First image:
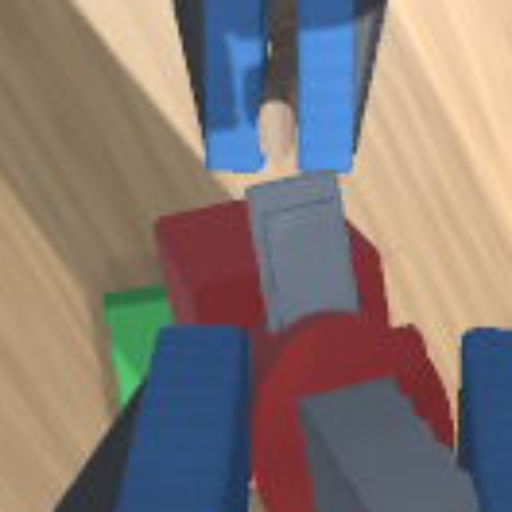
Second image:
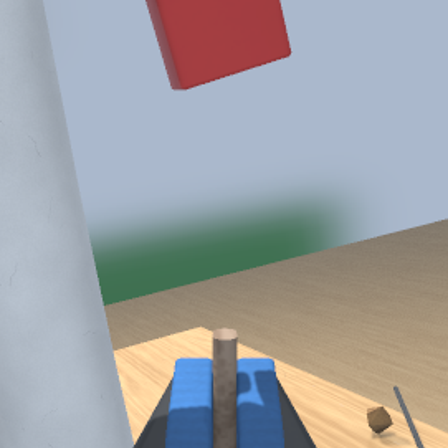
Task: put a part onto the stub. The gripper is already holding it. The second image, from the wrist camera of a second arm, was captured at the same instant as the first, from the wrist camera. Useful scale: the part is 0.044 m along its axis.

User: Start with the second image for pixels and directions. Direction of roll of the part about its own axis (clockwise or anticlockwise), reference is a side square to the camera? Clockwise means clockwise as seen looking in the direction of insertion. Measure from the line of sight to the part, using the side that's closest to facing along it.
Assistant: Anticlockwise
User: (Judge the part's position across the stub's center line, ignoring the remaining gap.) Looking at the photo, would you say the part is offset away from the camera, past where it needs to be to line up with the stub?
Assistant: Yes
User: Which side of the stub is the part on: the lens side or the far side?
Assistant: the far side
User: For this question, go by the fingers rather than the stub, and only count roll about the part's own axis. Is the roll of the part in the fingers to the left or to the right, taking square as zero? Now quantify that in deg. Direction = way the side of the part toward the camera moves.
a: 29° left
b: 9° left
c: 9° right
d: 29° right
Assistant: c
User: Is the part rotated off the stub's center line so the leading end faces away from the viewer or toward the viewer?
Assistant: Away
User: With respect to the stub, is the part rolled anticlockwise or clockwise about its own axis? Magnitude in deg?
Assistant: Anticlockwise, 8°
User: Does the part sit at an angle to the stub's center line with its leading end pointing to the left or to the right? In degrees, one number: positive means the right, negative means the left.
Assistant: +16
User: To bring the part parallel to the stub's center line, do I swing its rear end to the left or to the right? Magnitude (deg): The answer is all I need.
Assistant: Right, 16°
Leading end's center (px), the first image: (252, 294)
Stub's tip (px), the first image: (276, 131)
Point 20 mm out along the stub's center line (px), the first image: (265, 214)
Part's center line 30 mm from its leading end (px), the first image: (361, 456)
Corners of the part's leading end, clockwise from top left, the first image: (150, 217), (318, 180), (347, 365), (188, 404)
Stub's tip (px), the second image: (224, 333)
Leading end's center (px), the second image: (227, 74)
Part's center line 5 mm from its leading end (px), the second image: (216, 29)
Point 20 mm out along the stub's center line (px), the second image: (224, 178)
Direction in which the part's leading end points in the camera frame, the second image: [0.28, 0.86, 0.43]
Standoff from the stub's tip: 32 mm
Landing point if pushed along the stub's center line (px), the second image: (227, 331)
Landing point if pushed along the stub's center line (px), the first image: (272, 146)
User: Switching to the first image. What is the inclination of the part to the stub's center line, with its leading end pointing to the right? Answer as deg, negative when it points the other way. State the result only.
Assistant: -15
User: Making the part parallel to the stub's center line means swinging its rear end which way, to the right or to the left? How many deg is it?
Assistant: Left, 15°
